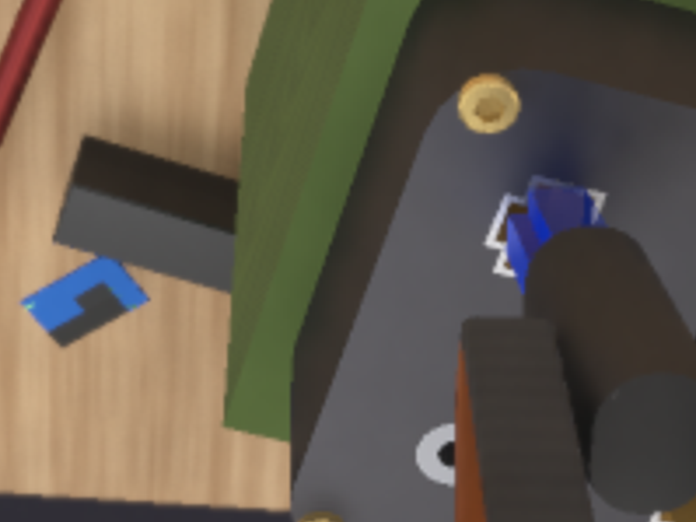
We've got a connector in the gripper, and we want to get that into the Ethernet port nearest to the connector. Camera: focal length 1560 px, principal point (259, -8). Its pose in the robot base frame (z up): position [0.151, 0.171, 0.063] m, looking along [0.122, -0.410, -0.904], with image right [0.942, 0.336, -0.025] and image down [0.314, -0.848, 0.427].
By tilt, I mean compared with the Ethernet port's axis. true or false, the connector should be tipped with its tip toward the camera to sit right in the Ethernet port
true
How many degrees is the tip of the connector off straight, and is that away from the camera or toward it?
5°, away from the camera
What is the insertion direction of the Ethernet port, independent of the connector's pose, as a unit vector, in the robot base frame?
[0.00, 0.00, -1.00]
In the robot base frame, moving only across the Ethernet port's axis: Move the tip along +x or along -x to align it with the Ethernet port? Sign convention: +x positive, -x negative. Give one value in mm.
0.1
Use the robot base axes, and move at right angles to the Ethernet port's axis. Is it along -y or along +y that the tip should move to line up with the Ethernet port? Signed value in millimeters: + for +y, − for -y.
-0.9
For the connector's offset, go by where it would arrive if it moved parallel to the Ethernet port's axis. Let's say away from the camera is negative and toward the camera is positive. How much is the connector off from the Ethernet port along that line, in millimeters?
+0.8 mm
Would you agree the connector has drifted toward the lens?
Yes
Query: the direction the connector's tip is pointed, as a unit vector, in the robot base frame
[-0.03, -0.13, -0.99]
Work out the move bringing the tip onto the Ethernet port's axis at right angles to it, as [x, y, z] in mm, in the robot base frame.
[0.1, -0.9, 0.0]
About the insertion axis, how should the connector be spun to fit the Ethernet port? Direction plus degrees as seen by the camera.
CW 15°
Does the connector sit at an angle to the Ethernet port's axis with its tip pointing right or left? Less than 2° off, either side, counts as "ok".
left
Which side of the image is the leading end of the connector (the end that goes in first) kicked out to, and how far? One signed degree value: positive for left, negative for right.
6°
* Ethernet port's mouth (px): (549, 233)
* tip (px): (553, 231)
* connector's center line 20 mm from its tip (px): (595, 320)
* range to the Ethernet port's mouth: 18.9 cm
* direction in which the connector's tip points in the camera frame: [-0.04, -0.32, 0.95]
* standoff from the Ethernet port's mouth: 1.0 mm
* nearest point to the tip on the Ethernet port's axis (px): (550, 237)
